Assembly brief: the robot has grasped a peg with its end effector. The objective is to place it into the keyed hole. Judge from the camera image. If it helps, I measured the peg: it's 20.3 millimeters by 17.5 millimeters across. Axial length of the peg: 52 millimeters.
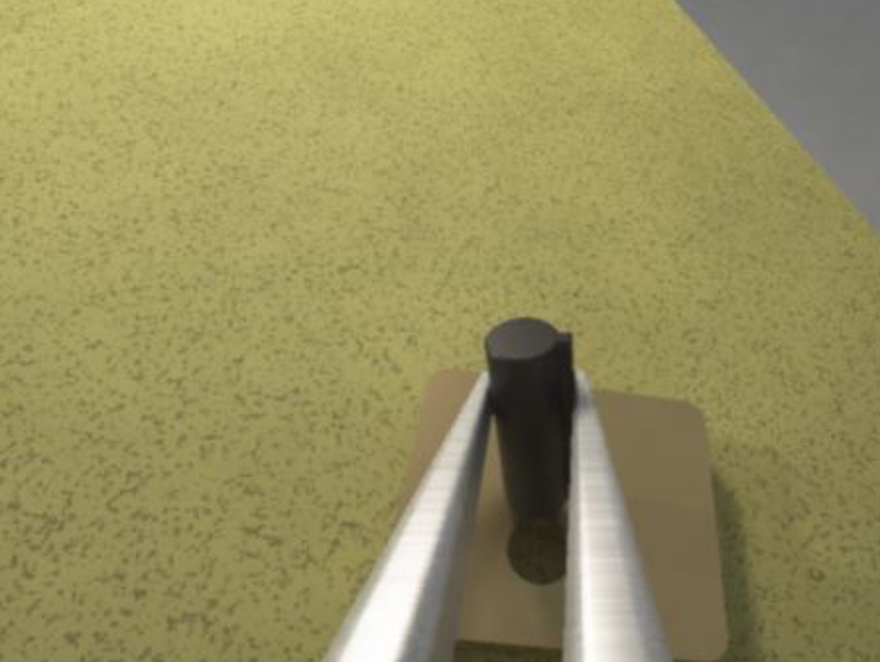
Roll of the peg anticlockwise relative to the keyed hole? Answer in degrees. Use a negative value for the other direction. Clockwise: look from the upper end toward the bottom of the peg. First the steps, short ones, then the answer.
Across its bottom, its midline runs from (501, 494) to (572, 493)
Matched to the keyed hole, that would run from (501, 494) to (572, 493)
So it's rolled about 0°
=> 0

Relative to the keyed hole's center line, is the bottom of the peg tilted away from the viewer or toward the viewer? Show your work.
Bottom at (537, 494)
50 mm back along its center line: (522, 345)
If it were straight, that would be at (570, 386)
The difference has a component of 31.6 px away from the viewer
At about 3.55 px/mm, that's 31.6 / 3.55 = 8.9 mm
Its upper end leans asin(8.9 / 50) = 10° that way, so its bottom points toward the viewer
=> toward

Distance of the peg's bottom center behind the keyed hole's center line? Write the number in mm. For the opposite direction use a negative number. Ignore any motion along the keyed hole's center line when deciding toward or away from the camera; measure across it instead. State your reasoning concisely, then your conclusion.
Bottom at (537, 494), keyed hole at (540, 550)
Gap along the axis ≈ 5.1 mm
Pushed straight in, it lands at (534, 502)
Its miss has a component of 42.5 px away from the viewer
Scale that way ≈ 3.57 px/mm
Offset = 42.5 / 3.57 = 11.9 mm
=> 11.9

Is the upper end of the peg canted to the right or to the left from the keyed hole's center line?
left

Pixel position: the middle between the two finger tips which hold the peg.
(535, 381)

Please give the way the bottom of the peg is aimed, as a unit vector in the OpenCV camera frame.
[0.02, 0.85, 0.53]

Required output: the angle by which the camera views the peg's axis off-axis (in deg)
42°

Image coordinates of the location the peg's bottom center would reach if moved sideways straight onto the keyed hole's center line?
(543, 541)

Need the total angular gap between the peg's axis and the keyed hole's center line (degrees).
19°
